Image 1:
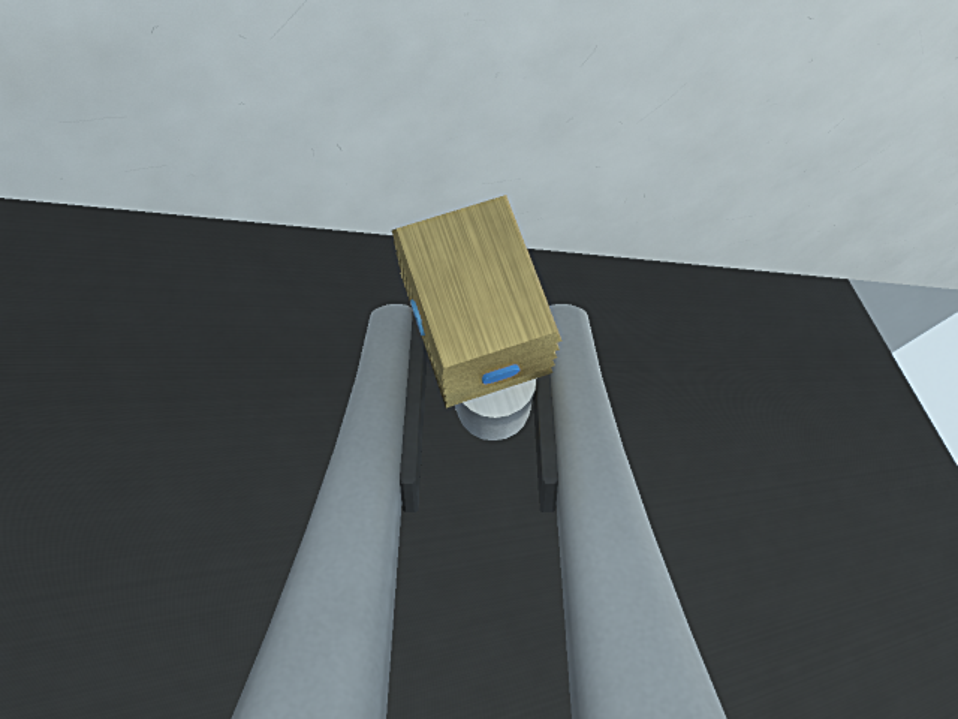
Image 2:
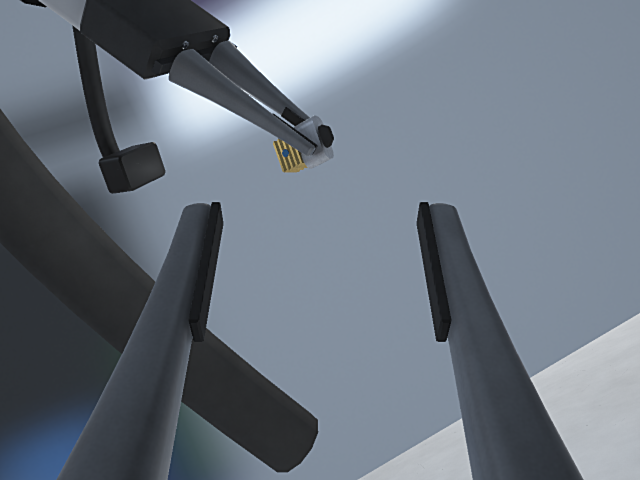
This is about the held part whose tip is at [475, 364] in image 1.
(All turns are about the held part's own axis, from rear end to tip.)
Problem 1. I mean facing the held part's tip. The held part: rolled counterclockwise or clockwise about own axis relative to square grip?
clockwise

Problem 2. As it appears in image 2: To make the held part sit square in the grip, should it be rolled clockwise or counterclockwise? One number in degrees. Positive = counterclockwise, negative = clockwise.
19

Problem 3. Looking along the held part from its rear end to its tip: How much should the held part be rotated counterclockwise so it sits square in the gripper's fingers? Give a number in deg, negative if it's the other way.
-19
